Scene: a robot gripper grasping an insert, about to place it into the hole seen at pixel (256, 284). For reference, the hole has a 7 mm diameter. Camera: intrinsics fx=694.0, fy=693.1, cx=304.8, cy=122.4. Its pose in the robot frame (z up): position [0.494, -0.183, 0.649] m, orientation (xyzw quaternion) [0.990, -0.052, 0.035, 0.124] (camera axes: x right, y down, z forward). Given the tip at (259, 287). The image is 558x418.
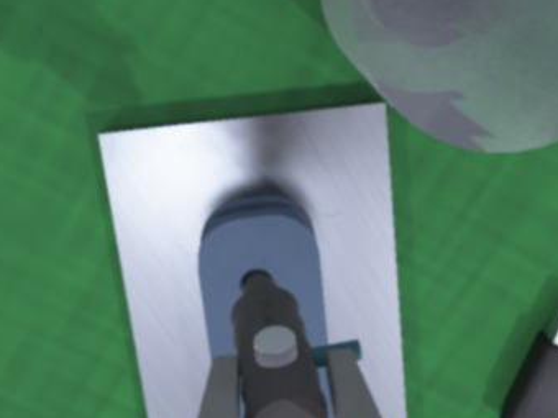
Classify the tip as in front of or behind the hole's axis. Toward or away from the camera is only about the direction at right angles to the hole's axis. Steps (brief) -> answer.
Tip at (259, 287), hole at (256, 284)
Gap along the axis ≈ 21.1 mm
Pushed straight in, it lands at (257, 237)
Its miss has a component of 46.3 px toward the viewer
Scale that way ≈ 4.52 px/mm
Offset = 46.3 / 4.52 = 10.2 mm
Final answer: In front
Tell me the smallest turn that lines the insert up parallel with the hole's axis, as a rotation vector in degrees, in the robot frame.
[-8, -5, 0]
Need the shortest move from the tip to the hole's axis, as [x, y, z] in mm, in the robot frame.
[-1.3, -10.2, 0.0]
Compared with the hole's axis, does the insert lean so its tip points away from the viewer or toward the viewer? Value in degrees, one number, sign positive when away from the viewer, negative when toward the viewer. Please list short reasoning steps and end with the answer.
If it were straight, the insert would be seen about 27° from end-on
It's seen about 35° from end-on
Its rear end leans 35 - 27 = 8° away from the viewer, so its tip points toward the viewer
Final answer: -8
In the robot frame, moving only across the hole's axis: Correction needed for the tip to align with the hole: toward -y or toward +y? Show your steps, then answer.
Move to the right ≈ -0.5 mm, along [1.00, -0.08, 0.00]
Move away from the viewer ≈ 10.3 mm, along [-0.08, -1.00, 0.00]
y: -0.5 × -0.08 + 10.3 × -1.0 = -10.3 mm
Final answer: -y
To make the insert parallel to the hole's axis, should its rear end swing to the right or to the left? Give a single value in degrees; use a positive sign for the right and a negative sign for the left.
-6
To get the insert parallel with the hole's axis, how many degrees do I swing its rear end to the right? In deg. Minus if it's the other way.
-6
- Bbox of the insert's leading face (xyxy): [245, 274, 273, 298]
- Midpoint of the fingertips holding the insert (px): (282, 363)
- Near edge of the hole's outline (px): (256, 268)
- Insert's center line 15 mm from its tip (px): (271, 343)
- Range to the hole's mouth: 14.7 cm
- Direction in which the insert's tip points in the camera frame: [-0.18, -0.36, 0.92]
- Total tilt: 9°
